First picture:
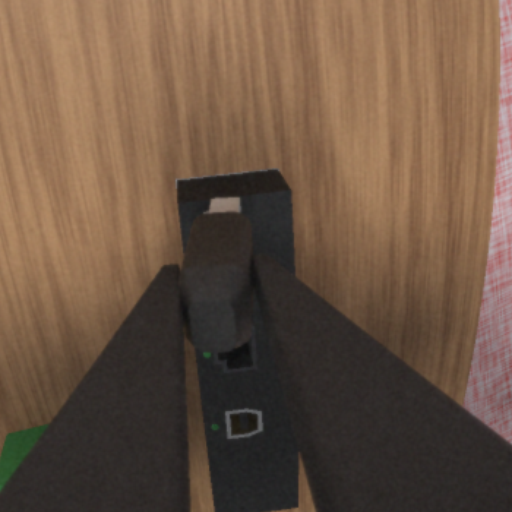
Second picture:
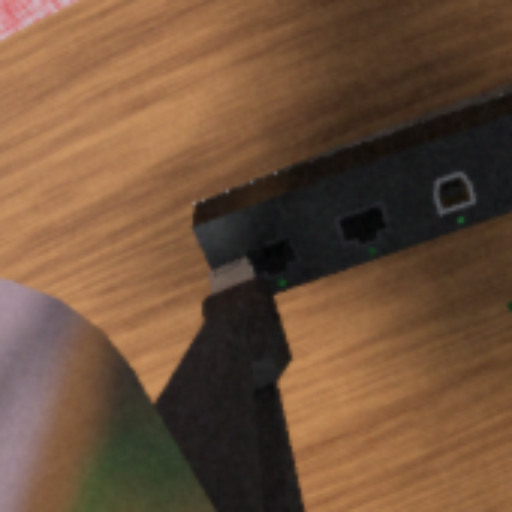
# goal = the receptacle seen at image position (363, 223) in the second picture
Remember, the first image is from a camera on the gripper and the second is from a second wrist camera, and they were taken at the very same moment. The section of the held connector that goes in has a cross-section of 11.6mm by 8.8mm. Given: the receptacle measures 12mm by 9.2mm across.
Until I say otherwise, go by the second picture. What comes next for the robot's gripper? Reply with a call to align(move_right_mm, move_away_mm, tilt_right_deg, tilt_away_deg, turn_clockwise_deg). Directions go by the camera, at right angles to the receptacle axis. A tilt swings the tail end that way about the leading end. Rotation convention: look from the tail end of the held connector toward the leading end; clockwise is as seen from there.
align(38.2, -5.7, -5, -8, 0)
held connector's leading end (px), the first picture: (227, 219)
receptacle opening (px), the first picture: (238, 350)
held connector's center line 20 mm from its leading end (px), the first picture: (222, 260)
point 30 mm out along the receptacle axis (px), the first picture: (252, 421)
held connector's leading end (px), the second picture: (231, 272)
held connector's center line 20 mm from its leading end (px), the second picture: (241, 315)
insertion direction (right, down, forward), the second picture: [-0.02, -0.50, 0.87]
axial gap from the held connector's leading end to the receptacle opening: 1 mm
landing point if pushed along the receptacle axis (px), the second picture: (231, 271)
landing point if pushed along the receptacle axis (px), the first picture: (227, 218)
